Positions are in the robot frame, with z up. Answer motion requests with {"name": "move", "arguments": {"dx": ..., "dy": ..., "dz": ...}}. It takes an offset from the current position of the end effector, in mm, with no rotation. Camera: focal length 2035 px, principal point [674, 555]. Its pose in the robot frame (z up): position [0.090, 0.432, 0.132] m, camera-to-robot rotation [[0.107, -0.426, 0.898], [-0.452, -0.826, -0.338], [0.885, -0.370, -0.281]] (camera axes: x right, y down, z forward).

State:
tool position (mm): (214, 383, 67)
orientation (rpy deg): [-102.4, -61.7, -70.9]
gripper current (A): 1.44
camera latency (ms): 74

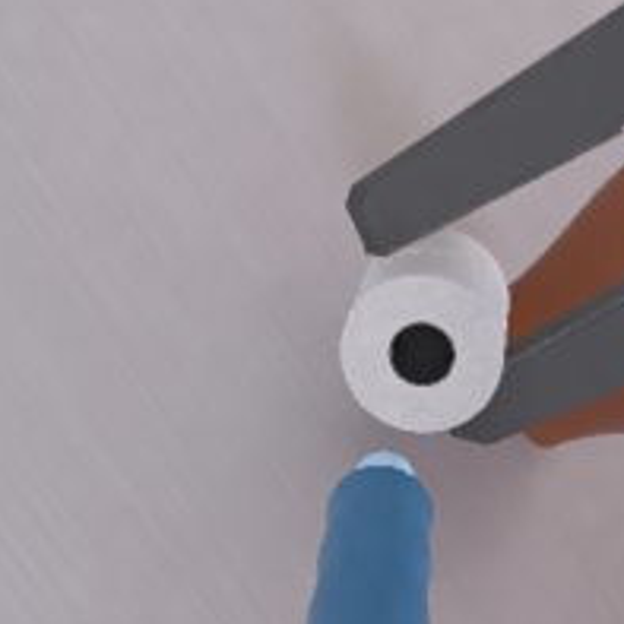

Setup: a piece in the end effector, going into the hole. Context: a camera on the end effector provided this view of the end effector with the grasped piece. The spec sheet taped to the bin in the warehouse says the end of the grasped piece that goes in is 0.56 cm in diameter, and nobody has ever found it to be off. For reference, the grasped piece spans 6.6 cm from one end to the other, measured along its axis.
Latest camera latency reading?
74 ms
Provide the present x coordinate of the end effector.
214
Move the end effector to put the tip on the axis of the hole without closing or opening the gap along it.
{"name": "move", "arguments": {"dx": 1, "dy": 6, "dz": 6}}
